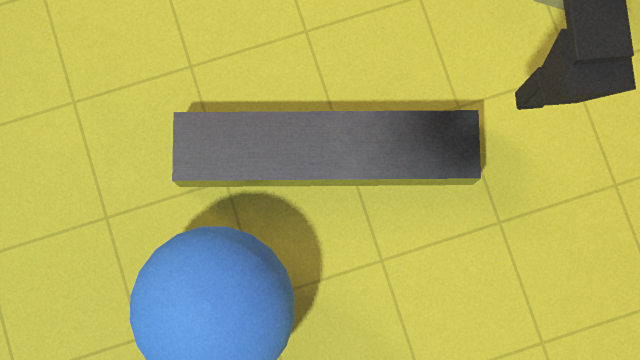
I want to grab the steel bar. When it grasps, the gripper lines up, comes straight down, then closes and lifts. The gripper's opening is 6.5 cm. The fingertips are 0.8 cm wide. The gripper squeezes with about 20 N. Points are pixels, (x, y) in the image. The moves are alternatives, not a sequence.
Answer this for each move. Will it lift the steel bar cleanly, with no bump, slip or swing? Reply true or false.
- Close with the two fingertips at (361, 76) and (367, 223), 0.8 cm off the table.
true
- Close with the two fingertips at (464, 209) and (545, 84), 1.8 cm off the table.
false
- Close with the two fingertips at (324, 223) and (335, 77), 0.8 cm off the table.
true
